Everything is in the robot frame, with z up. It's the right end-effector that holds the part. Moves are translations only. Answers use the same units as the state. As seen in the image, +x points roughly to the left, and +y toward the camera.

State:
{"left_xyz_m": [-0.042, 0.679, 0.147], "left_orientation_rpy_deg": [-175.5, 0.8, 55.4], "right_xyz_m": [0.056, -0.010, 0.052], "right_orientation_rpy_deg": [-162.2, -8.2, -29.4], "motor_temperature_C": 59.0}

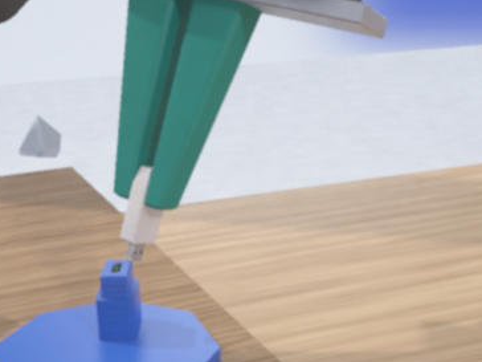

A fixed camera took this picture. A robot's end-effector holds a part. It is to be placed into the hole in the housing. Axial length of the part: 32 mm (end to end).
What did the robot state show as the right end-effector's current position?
[0.056, -0.010, 0.052]
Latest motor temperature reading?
59.0 C
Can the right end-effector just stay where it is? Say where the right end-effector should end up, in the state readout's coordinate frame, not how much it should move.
[0.056, -0.010, 0.052]
